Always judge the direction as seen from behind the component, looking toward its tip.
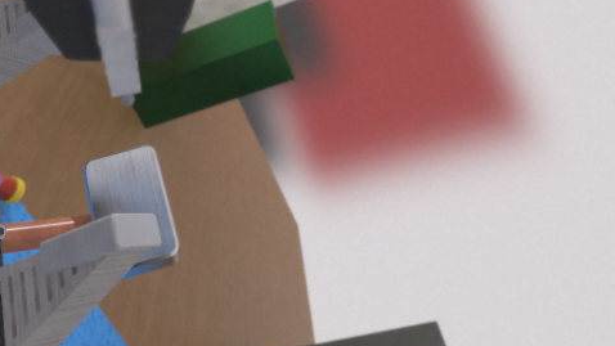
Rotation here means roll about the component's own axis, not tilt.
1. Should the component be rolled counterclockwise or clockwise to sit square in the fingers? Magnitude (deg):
Clockwise, 11°
